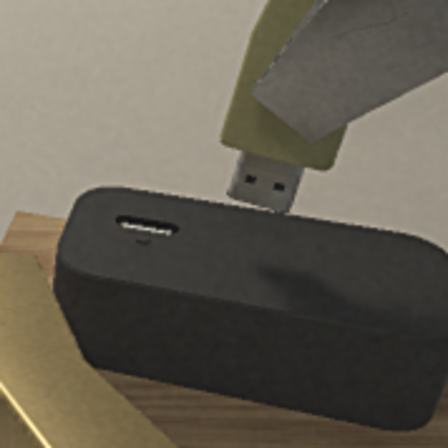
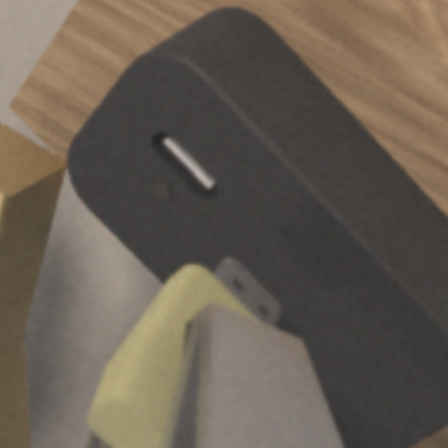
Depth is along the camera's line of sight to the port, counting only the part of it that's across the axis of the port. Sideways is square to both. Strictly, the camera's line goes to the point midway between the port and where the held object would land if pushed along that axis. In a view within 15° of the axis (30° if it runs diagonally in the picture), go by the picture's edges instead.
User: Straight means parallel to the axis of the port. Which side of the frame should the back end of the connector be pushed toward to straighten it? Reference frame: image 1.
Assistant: Left
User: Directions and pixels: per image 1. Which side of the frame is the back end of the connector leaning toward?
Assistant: Right
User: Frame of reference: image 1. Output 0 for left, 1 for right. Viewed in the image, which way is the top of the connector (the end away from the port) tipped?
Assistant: 1
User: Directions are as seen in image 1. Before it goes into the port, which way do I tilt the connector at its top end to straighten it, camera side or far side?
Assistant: Camera side
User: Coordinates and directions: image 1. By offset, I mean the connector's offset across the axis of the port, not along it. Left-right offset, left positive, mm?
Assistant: -13.6 mm
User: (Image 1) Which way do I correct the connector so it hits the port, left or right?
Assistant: left
